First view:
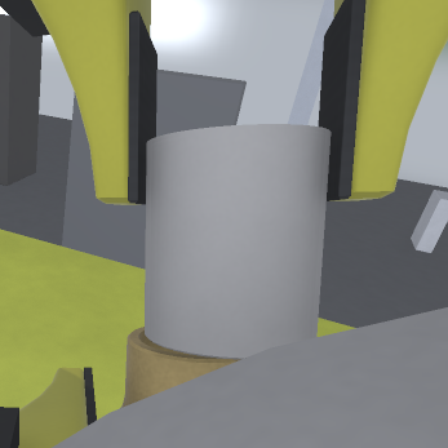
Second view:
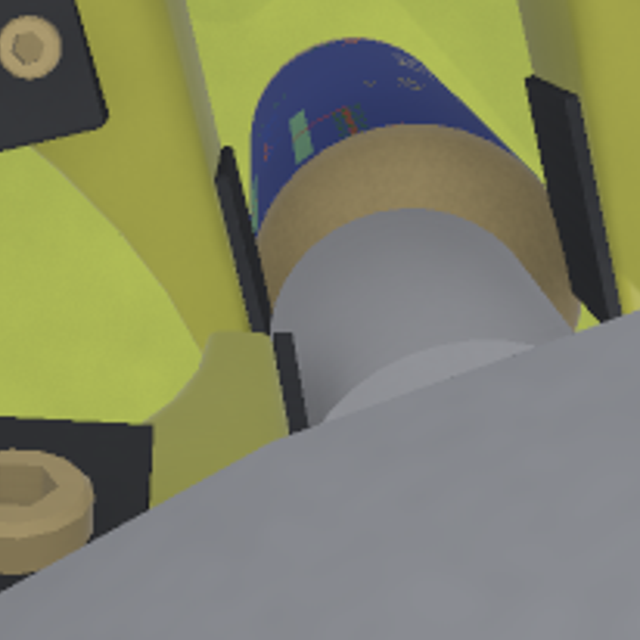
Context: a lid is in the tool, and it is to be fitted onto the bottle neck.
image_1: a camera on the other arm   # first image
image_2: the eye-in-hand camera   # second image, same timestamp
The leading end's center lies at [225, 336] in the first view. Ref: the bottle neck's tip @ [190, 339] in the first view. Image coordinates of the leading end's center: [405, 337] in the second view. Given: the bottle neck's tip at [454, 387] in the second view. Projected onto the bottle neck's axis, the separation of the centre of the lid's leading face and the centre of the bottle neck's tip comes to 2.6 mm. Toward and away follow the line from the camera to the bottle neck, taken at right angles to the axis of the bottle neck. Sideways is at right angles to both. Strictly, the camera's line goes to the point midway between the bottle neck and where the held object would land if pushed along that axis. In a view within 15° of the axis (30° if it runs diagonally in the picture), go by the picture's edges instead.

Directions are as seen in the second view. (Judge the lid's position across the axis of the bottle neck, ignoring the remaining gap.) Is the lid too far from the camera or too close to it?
Too close to the camera, by 7 mm.

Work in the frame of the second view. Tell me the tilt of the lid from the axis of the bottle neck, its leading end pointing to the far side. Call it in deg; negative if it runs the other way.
-2

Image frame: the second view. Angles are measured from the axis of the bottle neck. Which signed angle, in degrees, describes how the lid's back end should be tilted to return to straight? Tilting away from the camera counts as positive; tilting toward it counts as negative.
-2°

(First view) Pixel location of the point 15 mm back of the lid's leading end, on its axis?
[229, 237]

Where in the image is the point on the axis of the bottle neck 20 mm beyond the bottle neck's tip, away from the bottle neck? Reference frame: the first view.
[198, 218]

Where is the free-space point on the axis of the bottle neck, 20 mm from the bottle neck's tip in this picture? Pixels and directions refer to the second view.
[499, 496]

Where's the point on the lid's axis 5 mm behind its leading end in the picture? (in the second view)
[414, 361]

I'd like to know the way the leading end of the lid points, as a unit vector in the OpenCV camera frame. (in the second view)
[0.00, -0.22, 0.98]

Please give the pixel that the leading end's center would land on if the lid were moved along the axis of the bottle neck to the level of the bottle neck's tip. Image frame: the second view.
[401, 327]

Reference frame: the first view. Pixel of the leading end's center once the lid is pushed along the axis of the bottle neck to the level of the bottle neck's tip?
[224, 352]

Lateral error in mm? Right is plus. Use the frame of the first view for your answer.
5 mm

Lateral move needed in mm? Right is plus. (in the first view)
-5 mm
